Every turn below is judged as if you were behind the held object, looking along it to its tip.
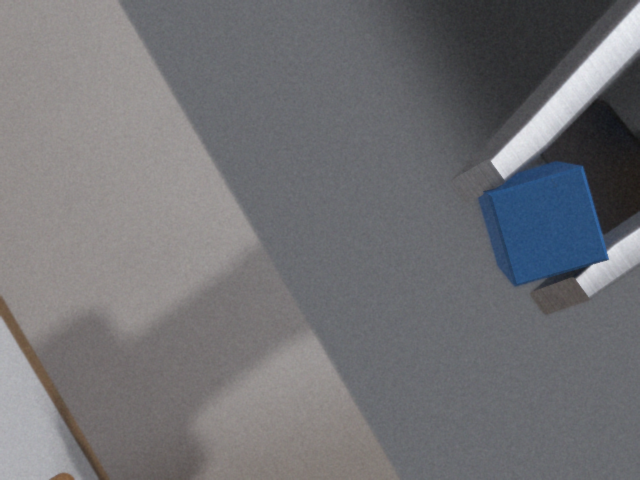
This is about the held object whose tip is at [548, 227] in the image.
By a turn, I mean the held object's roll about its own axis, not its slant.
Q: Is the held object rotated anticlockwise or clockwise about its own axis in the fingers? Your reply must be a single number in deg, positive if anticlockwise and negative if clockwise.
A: 19.4
